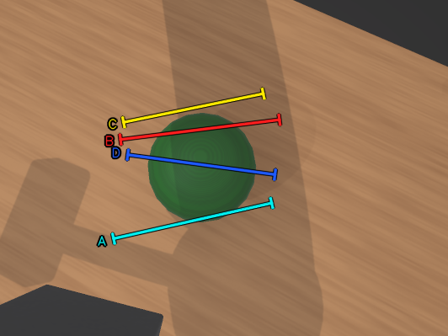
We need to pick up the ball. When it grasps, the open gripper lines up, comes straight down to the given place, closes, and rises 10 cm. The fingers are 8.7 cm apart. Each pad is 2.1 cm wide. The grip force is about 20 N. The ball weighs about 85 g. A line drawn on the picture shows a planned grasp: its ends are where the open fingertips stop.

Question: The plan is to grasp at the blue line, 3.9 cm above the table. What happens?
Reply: It's held firmly, and lifts cleanly.
